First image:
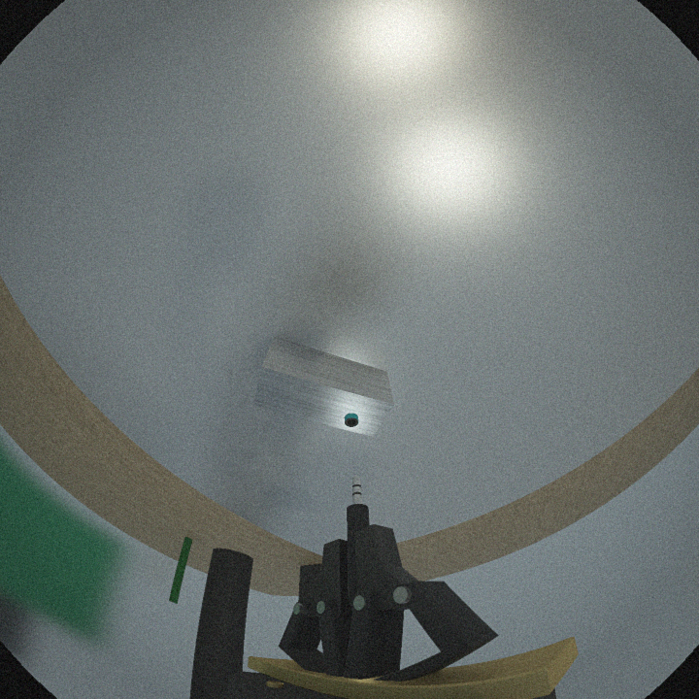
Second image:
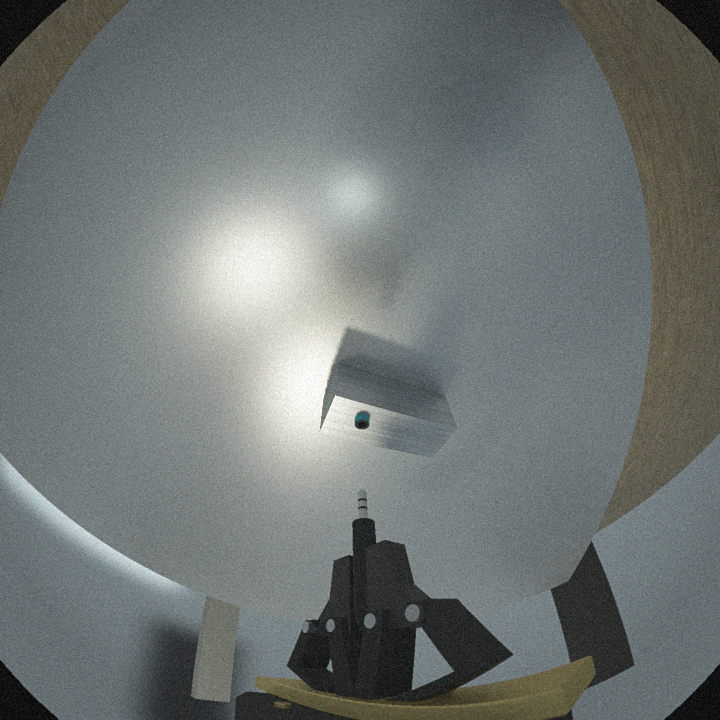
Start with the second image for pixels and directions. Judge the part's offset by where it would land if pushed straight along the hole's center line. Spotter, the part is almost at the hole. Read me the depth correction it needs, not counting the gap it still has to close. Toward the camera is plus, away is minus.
+3.2 mm
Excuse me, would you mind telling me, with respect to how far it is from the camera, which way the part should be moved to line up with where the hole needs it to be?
Nearer the camera
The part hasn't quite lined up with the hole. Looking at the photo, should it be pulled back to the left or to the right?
It should be pulled back to the right.
